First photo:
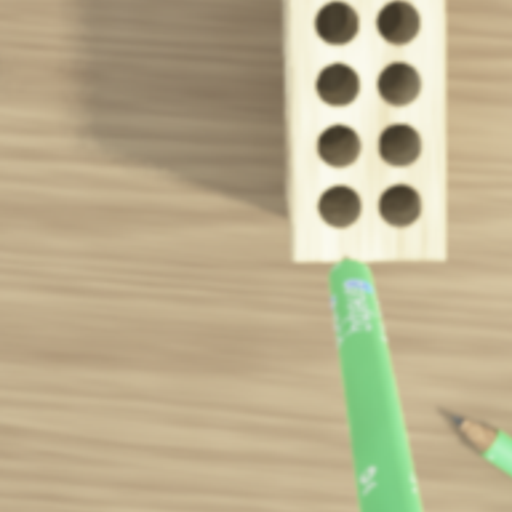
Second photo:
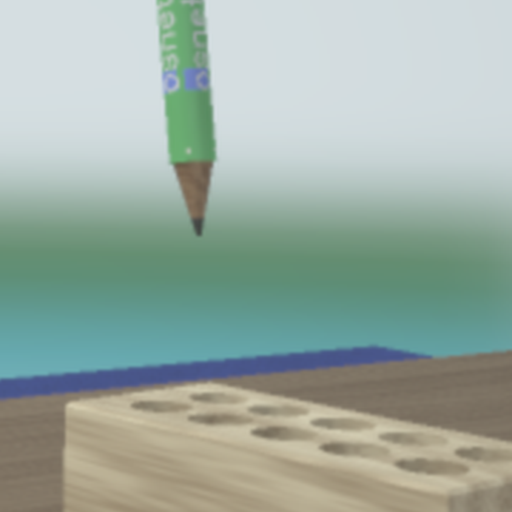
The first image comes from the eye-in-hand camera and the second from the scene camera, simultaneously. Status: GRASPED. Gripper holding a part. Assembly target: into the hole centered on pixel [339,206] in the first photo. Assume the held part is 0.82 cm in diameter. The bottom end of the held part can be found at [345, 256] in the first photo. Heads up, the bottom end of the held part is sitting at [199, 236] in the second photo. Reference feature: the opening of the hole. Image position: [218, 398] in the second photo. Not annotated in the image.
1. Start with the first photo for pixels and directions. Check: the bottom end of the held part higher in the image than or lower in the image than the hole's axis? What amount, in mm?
6 mm lower
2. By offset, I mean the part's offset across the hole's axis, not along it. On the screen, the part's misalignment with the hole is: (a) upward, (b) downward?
(b) downward
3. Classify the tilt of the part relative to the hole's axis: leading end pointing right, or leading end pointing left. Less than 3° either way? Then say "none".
none
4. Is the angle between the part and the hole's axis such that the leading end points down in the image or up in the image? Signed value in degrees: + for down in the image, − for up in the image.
-8
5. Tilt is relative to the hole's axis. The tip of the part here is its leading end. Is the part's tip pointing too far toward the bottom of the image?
No
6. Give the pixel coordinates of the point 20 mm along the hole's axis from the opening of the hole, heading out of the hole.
[345, 223]
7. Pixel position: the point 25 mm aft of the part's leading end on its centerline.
[353, 301]
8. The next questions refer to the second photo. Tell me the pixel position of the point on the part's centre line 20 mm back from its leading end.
[189, 120]
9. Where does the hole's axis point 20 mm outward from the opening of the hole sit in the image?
[220, 279]
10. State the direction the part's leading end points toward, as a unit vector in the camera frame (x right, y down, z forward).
[0.07, 0.99, -0.09]
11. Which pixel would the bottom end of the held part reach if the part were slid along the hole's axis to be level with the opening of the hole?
[196, 393]
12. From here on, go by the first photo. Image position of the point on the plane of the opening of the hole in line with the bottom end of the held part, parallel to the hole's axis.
[338, 231]
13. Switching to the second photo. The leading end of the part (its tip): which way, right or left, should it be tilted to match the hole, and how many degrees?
Left, 5°
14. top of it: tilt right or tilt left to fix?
right
